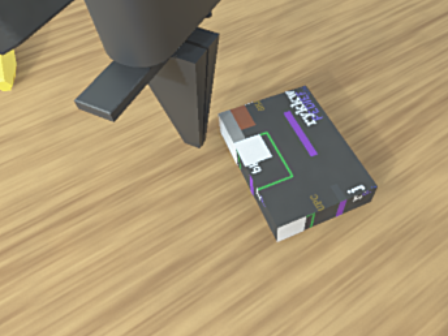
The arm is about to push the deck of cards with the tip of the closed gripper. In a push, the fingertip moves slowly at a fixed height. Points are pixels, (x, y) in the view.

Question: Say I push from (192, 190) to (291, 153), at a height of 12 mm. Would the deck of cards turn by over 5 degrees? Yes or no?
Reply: No
